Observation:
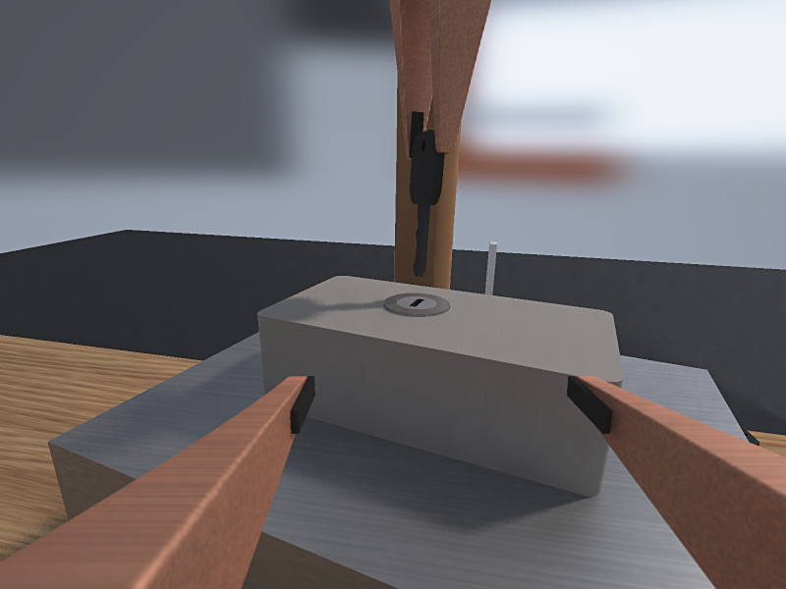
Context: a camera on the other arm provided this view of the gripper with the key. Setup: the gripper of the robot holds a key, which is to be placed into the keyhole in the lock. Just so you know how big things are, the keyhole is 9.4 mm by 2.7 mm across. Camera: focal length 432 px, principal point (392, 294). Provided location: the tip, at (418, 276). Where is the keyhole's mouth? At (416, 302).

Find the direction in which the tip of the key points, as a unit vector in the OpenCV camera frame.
[-0.06, 0.97, 0.22]

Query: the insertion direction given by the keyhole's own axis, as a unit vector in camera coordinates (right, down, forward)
[-0.02, 0.95, 0.30]

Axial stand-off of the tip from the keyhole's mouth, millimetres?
9 mm

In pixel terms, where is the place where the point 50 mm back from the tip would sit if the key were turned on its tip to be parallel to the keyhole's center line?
(423, 135)

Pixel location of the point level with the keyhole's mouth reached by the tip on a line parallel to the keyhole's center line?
(417, 298)

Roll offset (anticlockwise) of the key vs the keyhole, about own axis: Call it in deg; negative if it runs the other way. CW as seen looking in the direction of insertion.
39

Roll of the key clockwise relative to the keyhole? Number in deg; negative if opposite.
-39

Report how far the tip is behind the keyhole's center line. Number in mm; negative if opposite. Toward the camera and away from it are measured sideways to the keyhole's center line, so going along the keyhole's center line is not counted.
5

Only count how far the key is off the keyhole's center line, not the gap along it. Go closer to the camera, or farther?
Closer.

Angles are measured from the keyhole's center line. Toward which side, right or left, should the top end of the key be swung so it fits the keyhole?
left

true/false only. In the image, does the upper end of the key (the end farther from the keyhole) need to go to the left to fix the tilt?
true

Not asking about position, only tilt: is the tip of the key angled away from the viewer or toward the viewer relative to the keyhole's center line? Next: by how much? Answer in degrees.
toward, 5 degrees

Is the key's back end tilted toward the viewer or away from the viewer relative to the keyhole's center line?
away
